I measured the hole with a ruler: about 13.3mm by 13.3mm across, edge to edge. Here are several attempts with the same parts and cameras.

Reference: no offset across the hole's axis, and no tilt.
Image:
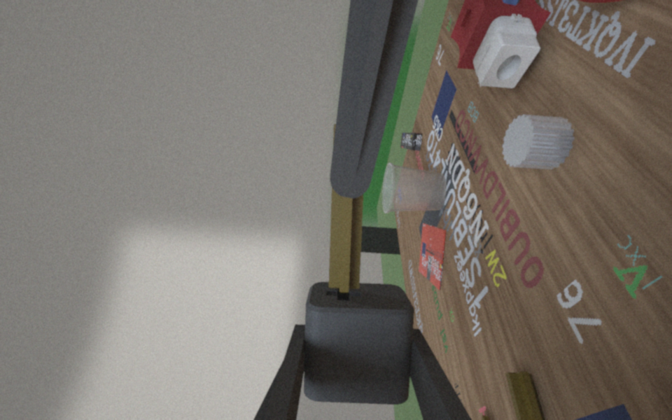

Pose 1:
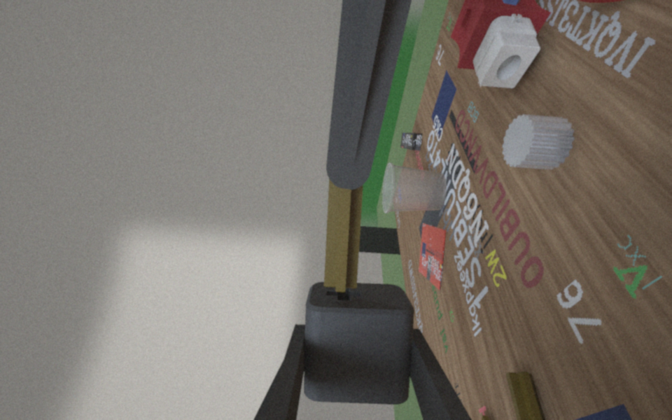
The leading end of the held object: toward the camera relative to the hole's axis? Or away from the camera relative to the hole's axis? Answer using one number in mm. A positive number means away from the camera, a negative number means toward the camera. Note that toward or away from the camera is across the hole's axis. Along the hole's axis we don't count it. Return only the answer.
-7.7
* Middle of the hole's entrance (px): [343, 293]

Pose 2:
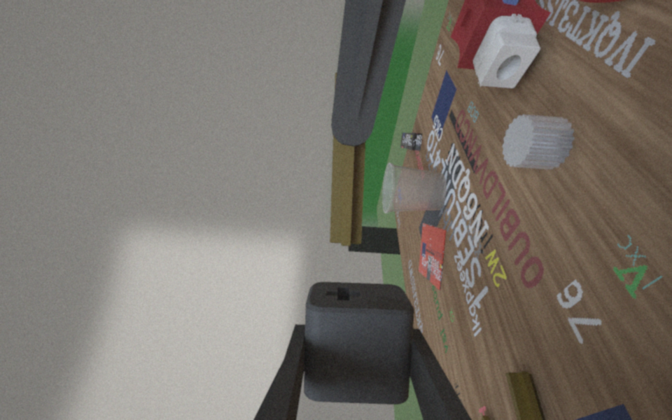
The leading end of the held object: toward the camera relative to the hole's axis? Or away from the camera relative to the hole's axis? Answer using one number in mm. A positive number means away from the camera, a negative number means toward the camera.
-0.5
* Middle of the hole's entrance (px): [343, 293]

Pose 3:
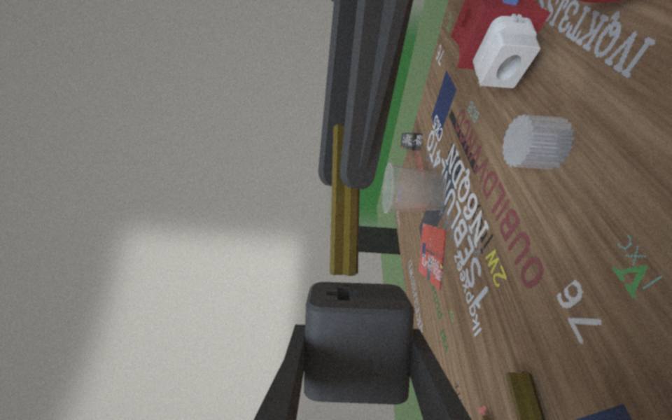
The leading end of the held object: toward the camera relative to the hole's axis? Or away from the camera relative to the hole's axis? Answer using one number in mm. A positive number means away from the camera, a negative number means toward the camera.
6.1
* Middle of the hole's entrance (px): [343, 293]

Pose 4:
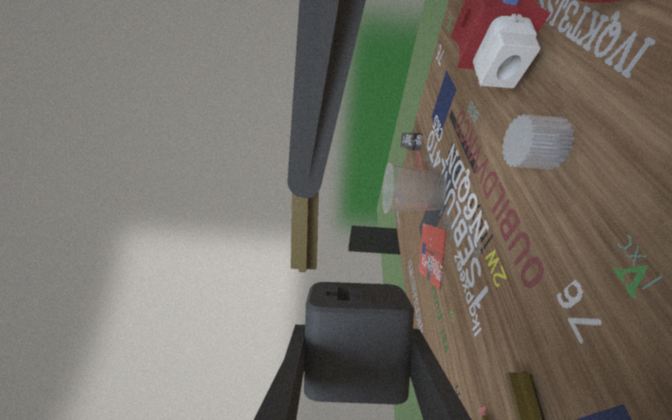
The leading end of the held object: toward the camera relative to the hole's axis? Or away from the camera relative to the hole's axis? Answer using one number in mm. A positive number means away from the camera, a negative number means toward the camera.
23.2
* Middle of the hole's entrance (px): [343, 293]

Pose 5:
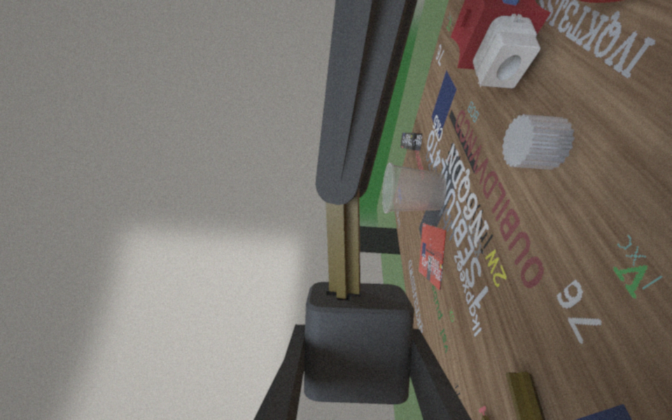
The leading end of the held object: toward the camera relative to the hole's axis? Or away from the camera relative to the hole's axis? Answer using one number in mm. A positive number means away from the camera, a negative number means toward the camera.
0.0
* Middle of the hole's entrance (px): [343, 293]
